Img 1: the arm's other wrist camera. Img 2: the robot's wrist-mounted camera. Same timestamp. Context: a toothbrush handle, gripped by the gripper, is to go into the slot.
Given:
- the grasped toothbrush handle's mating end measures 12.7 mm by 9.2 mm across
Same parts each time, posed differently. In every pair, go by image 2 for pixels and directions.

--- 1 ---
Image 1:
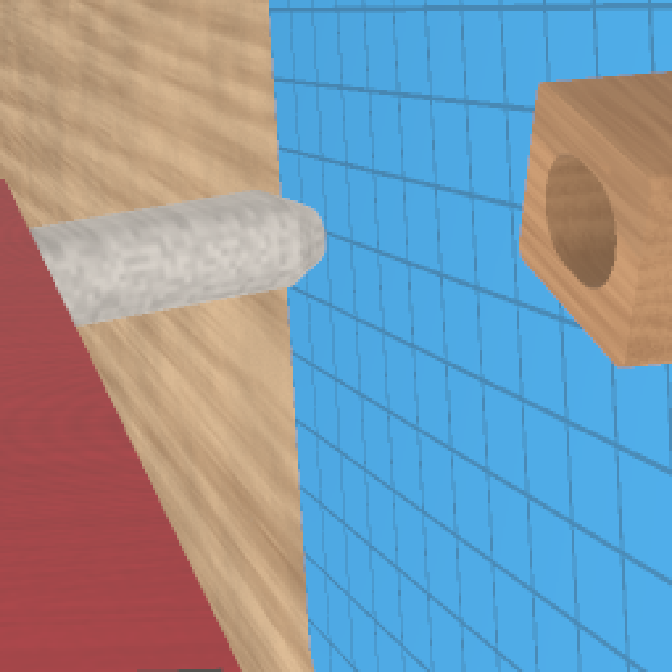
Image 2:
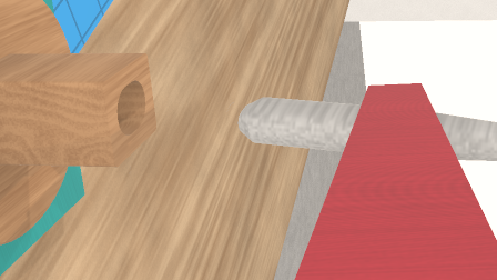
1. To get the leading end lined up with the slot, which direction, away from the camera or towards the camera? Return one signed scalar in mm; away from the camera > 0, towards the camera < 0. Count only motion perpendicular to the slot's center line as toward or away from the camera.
0
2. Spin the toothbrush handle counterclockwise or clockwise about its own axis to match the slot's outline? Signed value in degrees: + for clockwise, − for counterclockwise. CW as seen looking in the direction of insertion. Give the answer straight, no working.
13
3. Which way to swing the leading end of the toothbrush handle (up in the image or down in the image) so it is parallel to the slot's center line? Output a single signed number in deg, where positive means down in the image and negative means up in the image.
4
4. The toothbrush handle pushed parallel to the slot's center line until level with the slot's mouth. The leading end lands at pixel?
[131, 117]

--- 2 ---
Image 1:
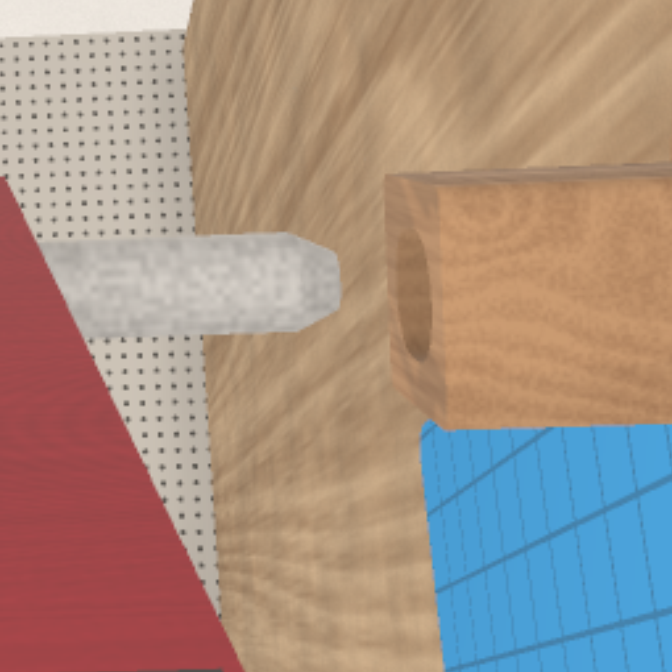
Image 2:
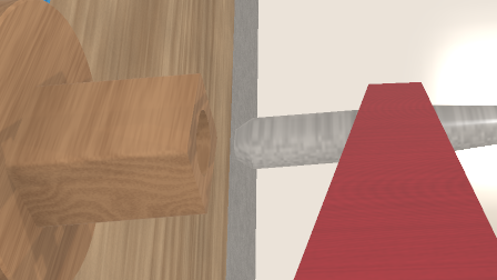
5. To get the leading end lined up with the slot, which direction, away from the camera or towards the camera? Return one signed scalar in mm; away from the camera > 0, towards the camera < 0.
-1
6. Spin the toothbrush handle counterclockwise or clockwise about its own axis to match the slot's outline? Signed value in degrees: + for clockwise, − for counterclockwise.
0
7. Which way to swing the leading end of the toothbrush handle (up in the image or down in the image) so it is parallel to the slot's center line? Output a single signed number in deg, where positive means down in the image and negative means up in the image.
0
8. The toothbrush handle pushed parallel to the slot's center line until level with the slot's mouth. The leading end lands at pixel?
[205, 147]

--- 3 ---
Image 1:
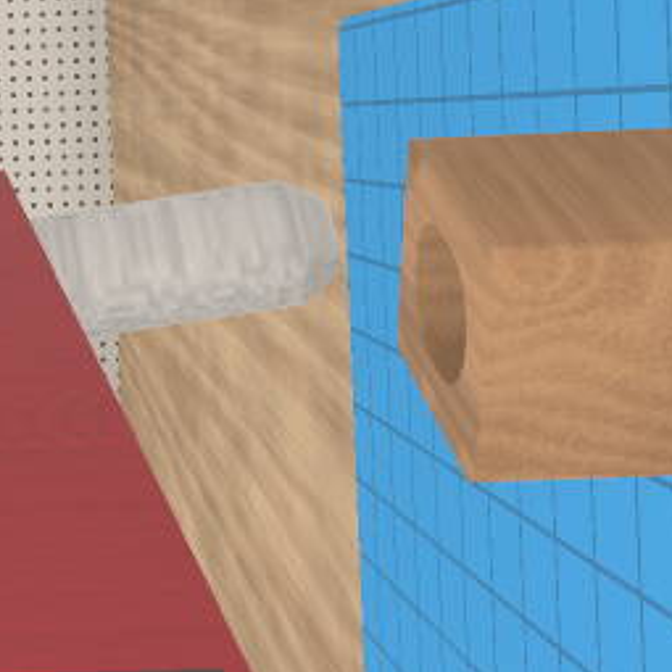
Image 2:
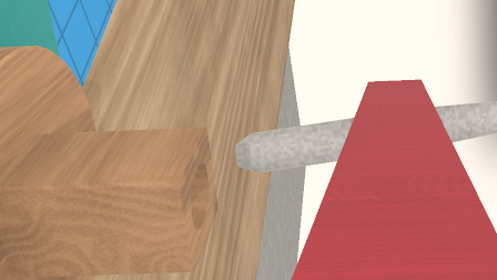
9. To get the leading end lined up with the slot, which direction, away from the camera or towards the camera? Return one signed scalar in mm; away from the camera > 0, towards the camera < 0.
-14
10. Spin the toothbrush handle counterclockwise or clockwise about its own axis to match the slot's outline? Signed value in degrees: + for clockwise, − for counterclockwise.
-30
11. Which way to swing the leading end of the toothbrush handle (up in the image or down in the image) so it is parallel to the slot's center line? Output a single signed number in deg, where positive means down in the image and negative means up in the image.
-6
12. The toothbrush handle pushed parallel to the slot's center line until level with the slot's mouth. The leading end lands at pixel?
[215, 156]

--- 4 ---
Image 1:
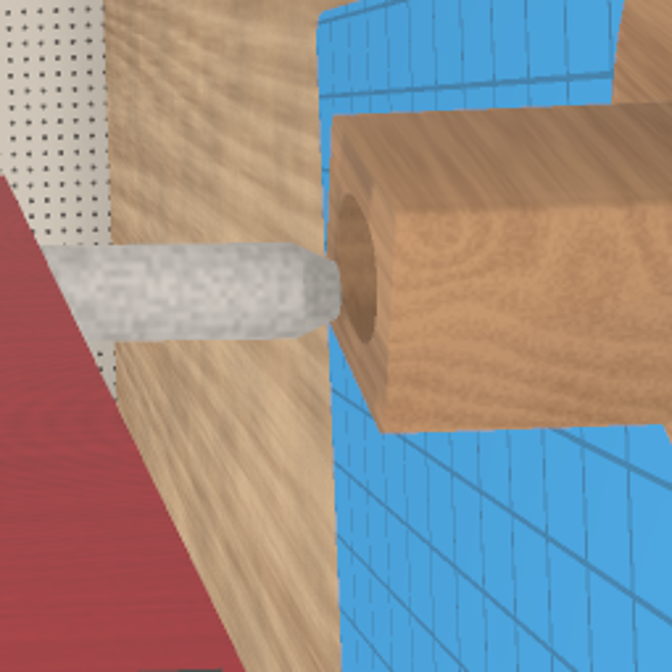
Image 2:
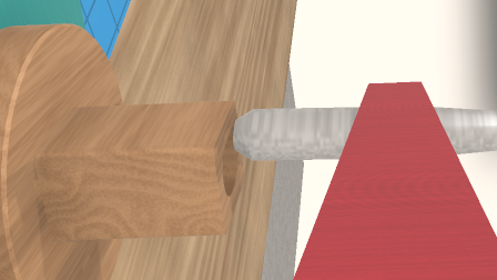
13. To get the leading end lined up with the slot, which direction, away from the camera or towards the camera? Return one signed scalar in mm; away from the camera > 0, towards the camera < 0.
-3
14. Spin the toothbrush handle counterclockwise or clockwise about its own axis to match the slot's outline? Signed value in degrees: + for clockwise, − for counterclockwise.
23
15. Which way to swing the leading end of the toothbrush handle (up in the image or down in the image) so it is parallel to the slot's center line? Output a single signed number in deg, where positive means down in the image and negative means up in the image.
1
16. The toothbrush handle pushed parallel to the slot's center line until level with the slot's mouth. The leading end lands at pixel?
[232, 134]

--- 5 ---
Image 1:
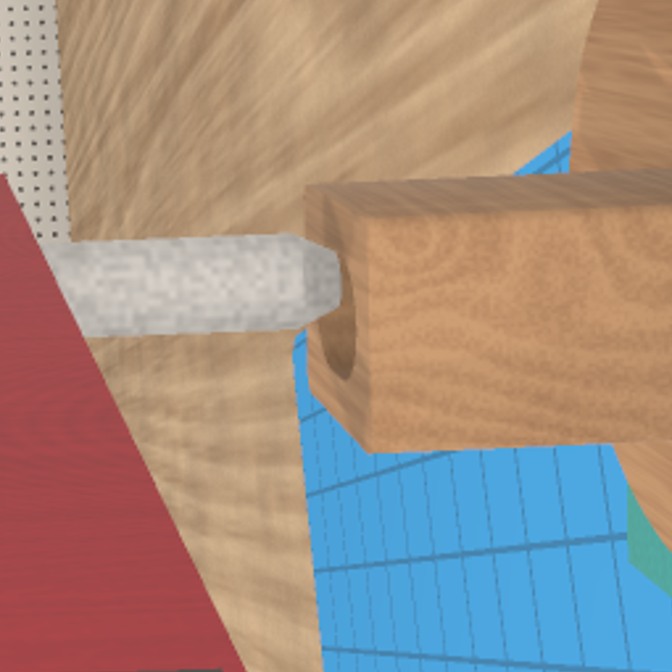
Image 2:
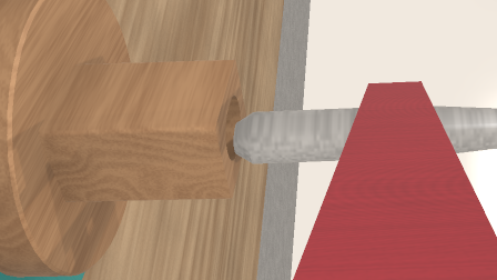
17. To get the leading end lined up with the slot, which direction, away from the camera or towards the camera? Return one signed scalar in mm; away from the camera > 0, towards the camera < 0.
-2
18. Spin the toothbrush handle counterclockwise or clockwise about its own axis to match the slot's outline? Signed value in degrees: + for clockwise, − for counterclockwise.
9
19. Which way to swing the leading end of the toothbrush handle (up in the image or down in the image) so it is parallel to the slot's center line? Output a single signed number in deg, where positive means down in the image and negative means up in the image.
-1
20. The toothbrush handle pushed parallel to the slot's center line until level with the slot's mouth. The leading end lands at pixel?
[235, 138]

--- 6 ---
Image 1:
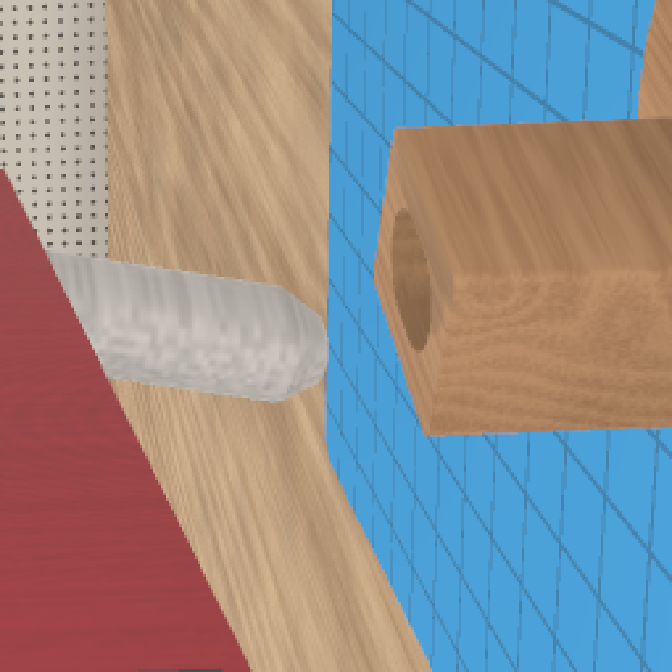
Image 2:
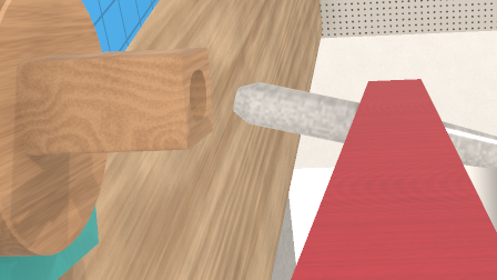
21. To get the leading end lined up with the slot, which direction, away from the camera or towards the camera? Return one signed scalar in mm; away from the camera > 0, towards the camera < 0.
10
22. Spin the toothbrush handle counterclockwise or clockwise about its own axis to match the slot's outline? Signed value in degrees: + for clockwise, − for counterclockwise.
2
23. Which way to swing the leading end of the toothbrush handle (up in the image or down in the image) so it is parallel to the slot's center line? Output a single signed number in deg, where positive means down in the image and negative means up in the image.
14
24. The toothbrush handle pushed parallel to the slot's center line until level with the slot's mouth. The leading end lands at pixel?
[187, 101]
